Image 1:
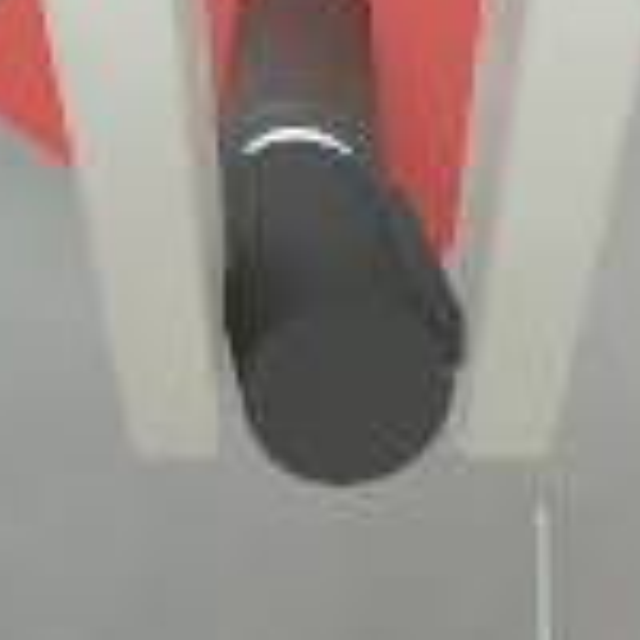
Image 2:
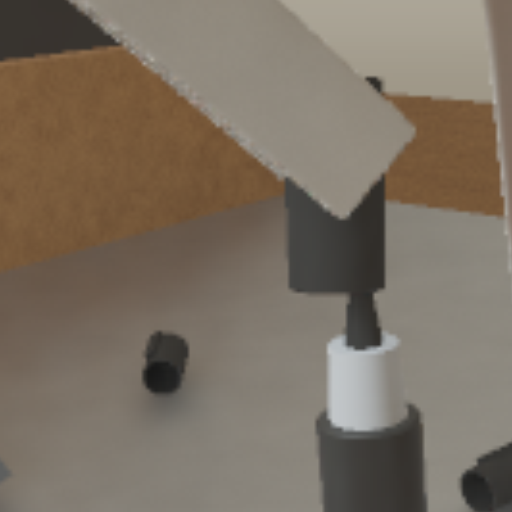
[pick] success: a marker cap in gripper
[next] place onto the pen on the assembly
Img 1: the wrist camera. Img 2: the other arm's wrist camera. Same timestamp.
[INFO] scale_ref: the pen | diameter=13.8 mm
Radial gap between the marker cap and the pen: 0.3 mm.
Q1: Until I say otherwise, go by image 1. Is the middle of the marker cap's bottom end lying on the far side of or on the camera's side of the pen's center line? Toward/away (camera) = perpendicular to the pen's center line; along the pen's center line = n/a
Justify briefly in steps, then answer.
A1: Image 1: leading end at [292, 221], pen at [293, 259]
Image 2: leading end at [337, 288], pen at [360, 293]
Let g be the gap along the axis, d the offset away from image 1's camera, and s the offset to the right in image 1
s ≈ -0.3 mm
In image 1 it looks -3.5 mm out along the axis: 0.29 g + 0.96 d = -3.5
In image 2 it looks 1.0 mm out along the axis: 0.96 g + 0.07 d + 0.27 s = 1.0
Solving: g = 1.4 mm, d = -4.1 mm
Answer: camera's side
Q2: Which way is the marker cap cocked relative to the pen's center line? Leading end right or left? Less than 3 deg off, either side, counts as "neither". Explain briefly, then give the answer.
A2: Leading end at [292, 221]
30 mm back along its center line: [339, 362]
If it were straight, that would be at [288, 328]
The difference has a component of 52.5 px right
At about 12.73 px/mm, that's 52.5 / 12.73 = 4.1 mm
Its tail end leans asin(4.1 / 30) = 8° that way, so its leading end points left
Answer: left
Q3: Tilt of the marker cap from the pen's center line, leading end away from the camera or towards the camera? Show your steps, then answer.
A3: Leading end at [292, 221]
30 mm back along its center line: [339, 362]
If it were straight, that would be at [288, 328]
The difference has a component of 34.0 px away from the camera
At about 11.99 px/mm, that's 34.0 / 11.99 = 2.8 mm
Its tail end leans asin(2.8 / 30) = 5° that way, so its leading end points towards the camera
Answer: towards
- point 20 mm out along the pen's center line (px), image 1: [291, 330]
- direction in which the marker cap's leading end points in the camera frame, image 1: [-0.13, -0.51, 0.85]
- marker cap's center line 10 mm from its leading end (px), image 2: [336, 230]
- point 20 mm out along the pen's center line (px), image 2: [352, 179]
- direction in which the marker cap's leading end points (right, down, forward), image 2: [-0.02, 0.98, 0.19]
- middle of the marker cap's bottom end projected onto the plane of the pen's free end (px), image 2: [337, 296]
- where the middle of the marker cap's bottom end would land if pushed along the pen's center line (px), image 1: [292, 217]
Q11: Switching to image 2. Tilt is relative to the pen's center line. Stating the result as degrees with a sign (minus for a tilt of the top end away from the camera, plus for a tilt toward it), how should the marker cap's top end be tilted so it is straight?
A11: +9°
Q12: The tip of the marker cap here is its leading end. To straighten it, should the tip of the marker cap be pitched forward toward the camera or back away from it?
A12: The tip should be pitched back away from the camera.
